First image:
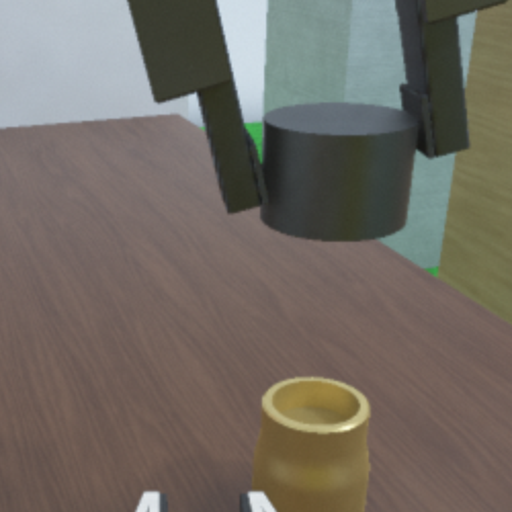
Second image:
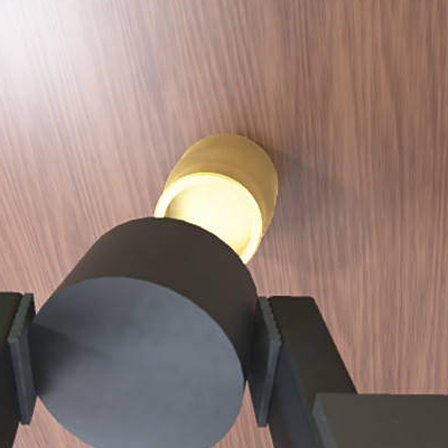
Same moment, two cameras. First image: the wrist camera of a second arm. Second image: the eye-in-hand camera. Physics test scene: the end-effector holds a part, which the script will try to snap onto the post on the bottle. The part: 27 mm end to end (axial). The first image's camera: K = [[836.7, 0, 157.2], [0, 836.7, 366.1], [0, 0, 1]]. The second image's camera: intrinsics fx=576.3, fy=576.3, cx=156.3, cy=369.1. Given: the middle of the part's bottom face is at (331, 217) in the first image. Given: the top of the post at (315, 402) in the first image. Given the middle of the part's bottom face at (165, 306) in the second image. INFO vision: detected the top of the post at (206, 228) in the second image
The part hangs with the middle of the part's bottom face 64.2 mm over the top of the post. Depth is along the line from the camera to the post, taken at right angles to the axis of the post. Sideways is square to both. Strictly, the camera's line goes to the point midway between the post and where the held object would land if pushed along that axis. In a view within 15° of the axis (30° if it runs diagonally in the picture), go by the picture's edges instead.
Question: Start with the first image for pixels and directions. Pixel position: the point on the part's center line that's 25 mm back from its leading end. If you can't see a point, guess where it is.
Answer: (339, 126)
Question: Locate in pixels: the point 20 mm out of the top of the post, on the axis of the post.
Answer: (320, 346)
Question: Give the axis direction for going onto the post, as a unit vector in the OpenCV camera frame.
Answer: [0.02, 0.88, 0.47]
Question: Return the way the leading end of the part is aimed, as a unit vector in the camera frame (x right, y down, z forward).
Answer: [0.02, 0.88, 0.47]
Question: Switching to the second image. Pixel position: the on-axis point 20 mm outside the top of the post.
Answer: (194, 255)
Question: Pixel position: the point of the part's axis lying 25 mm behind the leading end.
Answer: (134, 372)
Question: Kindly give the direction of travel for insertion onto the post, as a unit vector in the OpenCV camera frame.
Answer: [0.24, -0.56, 0.79]
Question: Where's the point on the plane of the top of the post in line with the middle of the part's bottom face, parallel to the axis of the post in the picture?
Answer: (213, 205)
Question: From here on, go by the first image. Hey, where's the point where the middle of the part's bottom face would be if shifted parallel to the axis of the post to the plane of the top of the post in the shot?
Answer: (315, 414)
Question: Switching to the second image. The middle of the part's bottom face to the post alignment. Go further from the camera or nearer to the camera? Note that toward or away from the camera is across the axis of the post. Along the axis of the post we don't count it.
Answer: Further
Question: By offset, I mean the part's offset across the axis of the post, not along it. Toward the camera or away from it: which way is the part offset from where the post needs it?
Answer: Toward
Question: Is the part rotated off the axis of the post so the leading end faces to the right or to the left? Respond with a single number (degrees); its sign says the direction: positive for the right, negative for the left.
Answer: 0.0
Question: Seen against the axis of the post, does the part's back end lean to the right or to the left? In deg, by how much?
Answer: 0.0 degrees
